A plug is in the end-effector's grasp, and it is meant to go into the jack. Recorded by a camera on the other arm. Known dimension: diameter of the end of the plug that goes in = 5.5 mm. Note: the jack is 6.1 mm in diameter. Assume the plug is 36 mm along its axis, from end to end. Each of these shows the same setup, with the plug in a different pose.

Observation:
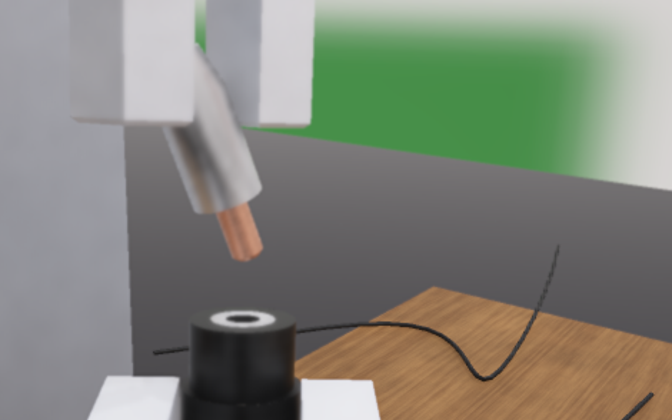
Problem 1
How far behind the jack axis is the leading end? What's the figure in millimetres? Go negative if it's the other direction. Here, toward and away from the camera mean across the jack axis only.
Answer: -1

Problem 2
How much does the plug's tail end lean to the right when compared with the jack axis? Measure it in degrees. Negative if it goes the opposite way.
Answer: -20

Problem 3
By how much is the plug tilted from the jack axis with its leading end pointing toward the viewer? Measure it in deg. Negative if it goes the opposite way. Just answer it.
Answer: -13

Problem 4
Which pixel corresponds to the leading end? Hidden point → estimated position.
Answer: (249, 255)

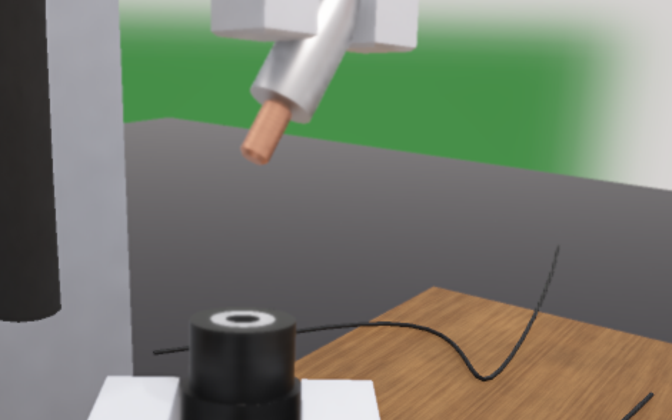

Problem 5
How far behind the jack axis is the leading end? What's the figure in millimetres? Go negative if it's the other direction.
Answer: +3

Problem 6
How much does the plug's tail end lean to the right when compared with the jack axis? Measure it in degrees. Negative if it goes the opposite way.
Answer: +26

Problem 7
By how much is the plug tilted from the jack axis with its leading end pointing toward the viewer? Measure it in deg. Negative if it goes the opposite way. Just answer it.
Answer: +18

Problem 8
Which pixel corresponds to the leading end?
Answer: (252, 159)

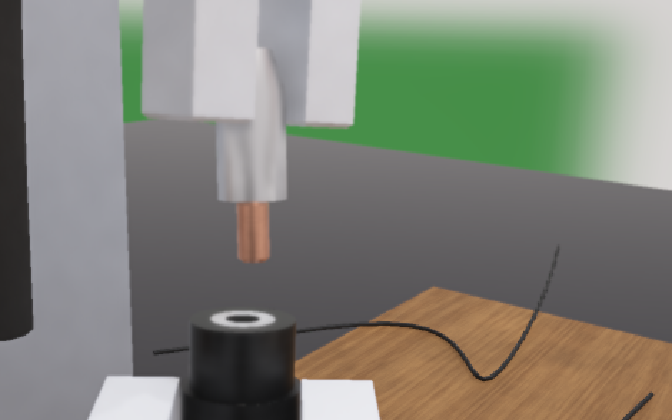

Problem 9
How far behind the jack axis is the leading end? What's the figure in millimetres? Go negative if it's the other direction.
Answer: +1

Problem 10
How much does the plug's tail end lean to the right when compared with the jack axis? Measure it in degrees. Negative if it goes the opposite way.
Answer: -2

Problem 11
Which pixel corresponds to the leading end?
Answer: (253, 261)

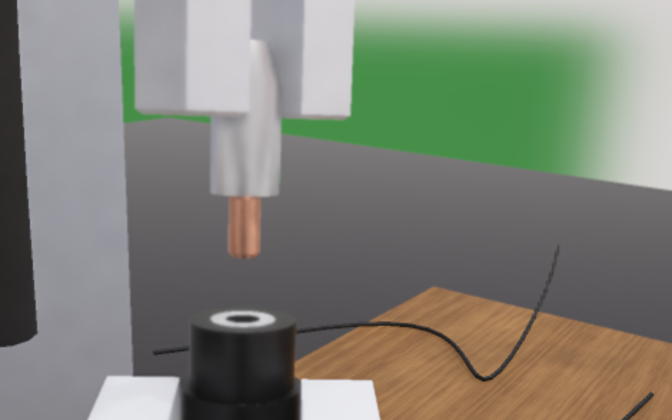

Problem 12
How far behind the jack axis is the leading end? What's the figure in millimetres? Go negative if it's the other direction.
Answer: 0

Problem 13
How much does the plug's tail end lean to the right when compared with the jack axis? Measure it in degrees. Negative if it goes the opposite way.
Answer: 0

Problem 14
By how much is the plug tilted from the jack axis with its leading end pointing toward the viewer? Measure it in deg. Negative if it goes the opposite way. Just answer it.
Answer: 0

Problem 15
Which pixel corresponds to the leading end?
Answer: (243, 256)

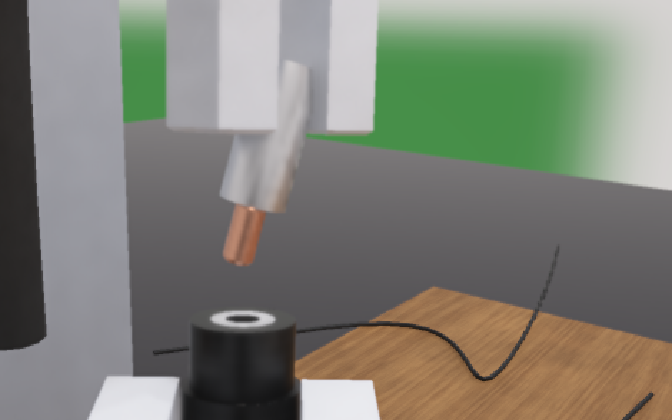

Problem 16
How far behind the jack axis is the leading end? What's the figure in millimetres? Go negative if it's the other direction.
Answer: +4

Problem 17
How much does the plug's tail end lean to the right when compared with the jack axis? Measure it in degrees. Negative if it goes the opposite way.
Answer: +14

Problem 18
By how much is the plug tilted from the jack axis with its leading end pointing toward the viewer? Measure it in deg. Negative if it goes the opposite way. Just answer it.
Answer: -2

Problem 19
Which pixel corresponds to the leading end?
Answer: (236, 262)

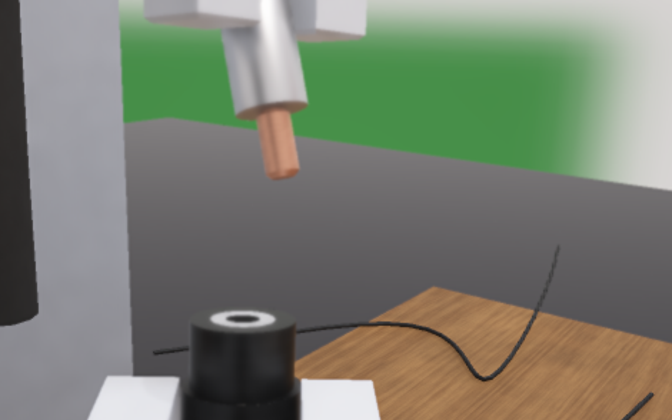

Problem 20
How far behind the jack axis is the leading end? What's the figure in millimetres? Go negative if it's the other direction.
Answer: -8

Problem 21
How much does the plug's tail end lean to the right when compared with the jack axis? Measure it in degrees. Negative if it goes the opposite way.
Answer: -11

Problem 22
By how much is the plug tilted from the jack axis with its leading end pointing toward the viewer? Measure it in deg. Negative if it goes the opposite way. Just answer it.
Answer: +12

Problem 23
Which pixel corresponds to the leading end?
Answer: (283, 177)

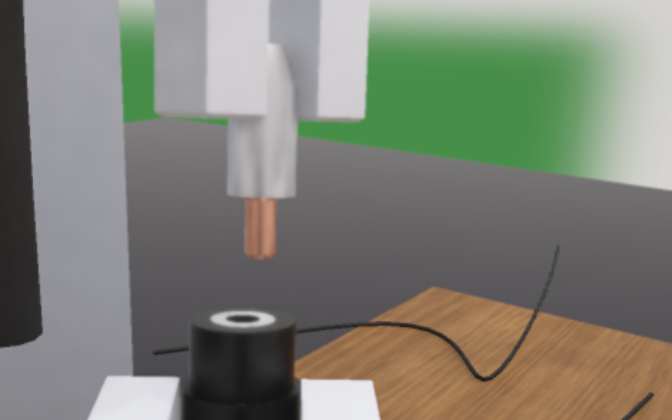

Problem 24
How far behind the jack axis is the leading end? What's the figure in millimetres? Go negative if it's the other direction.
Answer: +2

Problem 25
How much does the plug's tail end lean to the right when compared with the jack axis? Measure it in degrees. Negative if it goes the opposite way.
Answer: 0

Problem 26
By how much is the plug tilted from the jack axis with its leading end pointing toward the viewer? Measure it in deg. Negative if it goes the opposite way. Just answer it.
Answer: 0

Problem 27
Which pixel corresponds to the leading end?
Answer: (260, 257)

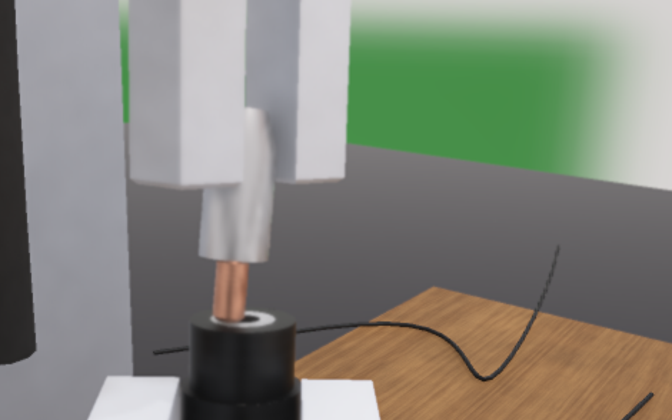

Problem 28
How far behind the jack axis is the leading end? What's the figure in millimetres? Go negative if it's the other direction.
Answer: -3

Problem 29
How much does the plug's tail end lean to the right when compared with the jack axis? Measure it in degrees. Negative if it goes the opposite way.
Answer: +4

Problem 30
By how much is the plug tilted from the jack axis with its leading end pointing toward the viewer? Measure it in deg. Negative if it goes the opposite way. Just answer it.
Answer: +4

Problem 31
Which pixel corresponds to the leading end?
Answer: (228, 320)
